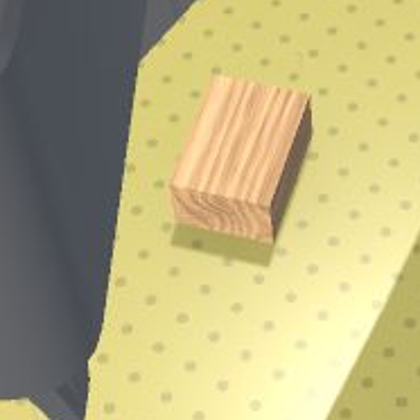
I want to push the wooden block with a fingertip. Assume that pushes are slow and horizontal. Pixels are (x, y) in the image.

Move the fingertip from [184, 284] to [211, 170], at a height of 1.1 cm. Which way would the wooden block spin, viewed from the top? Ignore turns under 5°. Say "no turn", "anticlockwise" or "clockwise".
clockwise
